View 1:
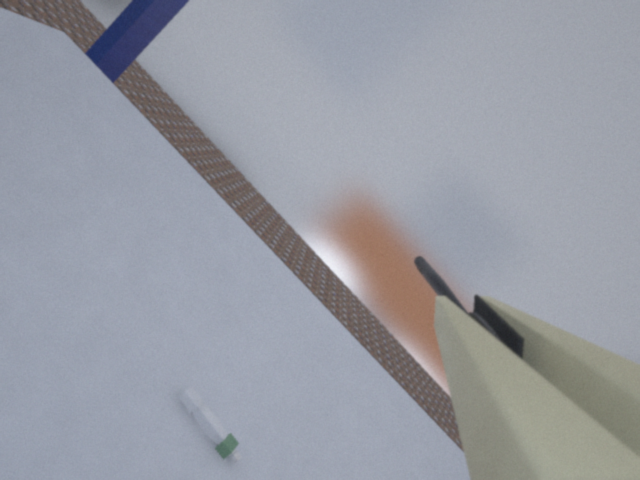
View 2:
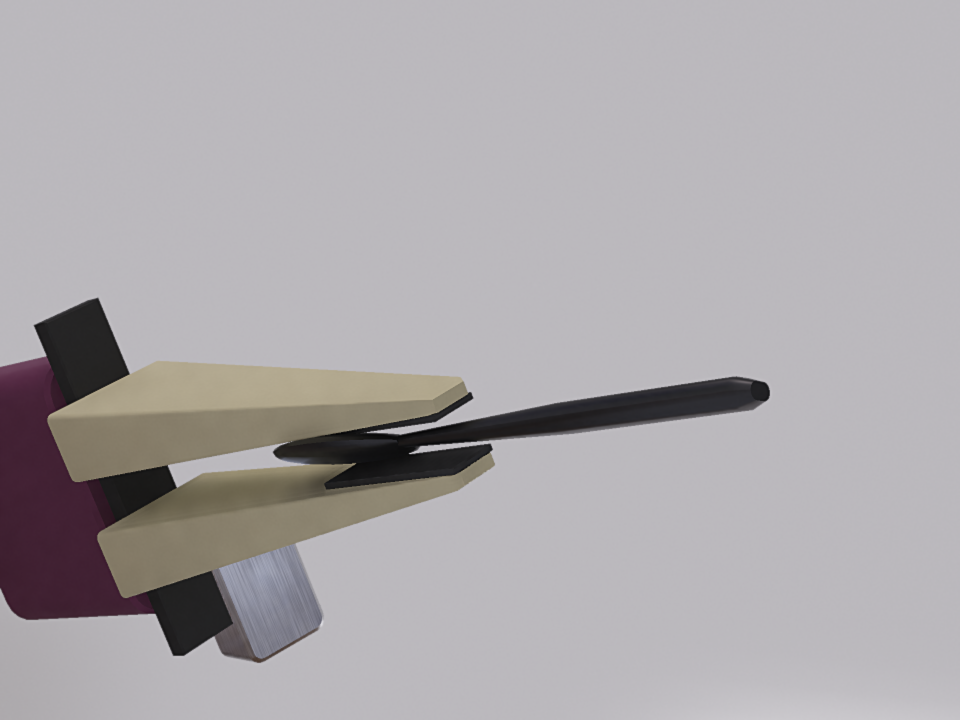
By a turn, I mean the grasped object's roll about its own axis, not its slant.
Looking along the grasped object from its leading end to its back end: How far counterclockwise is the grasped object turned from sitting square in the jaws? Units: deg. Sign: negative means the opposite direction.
-28

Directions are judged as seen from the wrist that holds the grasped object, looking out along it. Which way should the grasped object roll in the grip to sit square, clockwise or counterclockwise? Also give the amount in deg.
clockwise, 28 degrees

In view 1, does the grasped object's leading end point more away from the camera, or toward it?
away

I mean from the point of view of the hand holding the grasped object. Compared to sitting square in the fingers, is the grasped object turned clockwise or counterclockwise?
counterclockwise
